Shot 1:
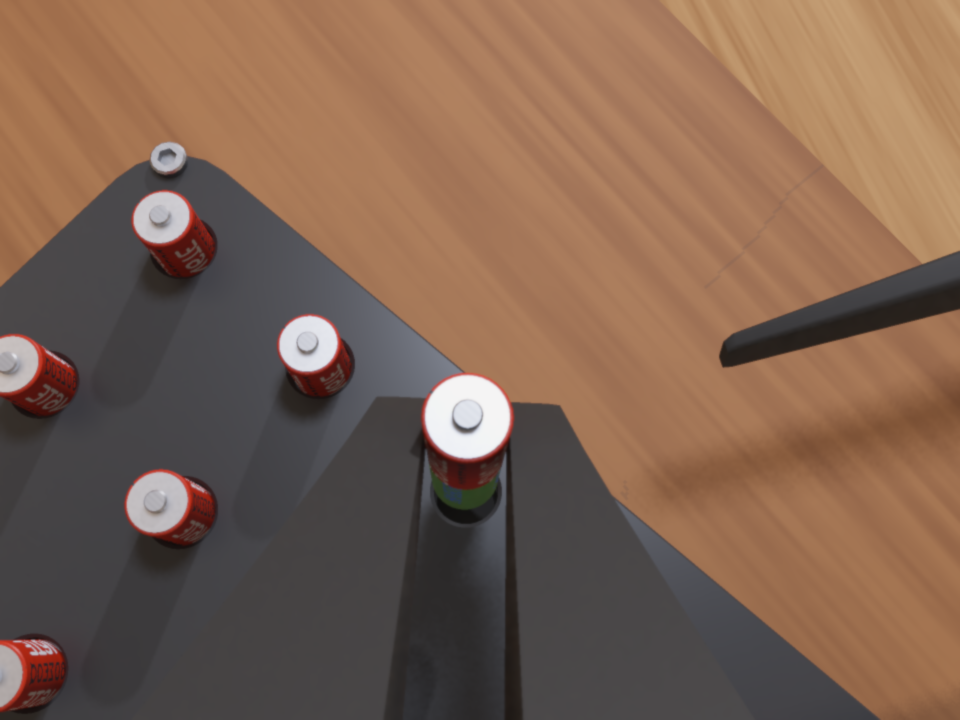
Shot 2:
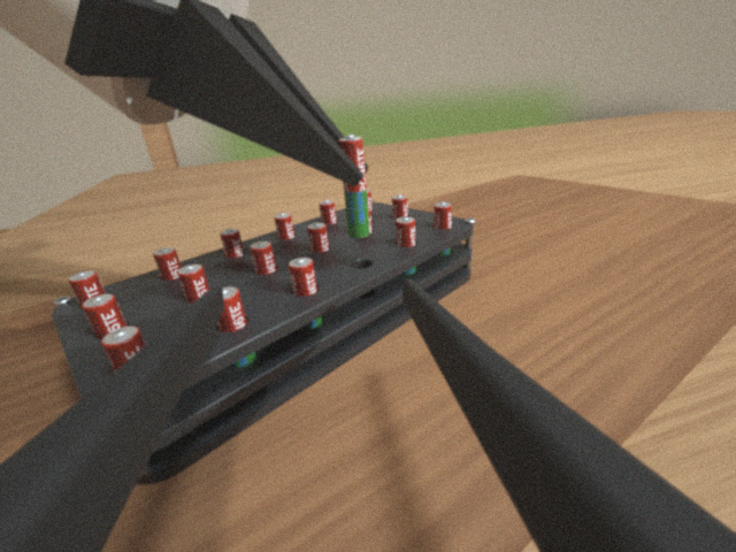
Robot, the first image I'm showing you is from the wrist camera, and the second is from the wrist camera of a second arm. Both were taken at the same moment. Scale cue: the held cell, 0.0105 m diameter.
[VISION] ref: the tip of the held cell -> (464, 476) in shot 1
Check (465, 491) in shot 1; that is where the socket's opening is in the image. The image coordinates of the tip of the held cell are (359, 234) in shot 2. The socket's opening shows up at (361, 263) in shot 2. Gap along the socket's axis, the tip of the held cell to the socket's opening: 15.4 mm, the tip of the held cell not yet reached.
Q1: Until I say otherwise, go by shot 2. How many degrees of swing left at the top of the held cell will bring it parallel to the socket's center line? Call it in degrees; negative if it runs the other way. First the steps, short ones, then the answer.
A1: Lower end at (359, 234)
30 mm back along its center line: (353, 171)
If it were straight, that would be at (353, 171)
The difference has a component of 0.0 px left
At about 2.22 px/mm, that's 0.0 / 2.22 = 0.0 mm
Its top leans asin(0.0 / 30) = 0° that way
Answer: 0
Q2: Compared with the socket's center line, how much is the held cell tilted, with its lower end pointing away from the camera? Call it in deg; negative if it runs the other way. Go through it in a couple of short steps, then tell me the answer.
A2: If it were straight, the held cell would be seen about 70° from end-on
It's seen about 70° from end-on
Its top leans 70 - 70 = 0°
Answer: 0
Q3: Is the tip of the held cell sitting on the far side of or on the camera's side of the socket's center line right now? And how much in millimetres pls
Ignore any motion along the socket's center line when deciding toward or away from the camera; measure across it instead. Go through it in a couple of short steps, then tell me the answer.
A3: Lower end at (359, 234), socket at (361, 263)
Gap along the axis ≈ 15.4 mm
Pushed straight in, it lands at (361, 263)
Its miss has a component of 0.2 px away from the camera
Scale that way ≈ 0.81 px/mm
Offset = 0.2 / 0.81 = 0.2 mm
Answer: 0.2 mm to the far side
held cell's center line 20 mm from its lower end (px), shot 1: (465, 453)
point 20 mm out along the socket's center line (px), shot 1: (466, 472)
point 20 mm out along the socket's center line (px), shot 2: (357, 225)
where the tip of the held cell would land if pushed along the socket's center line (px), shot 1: (464, 490)
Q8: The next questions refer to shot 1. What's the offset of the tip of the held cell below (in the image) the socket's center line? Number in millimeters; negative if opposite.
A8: -0.2
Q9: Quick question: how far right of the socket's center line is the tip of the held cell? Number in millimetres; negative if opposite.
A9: -0.2
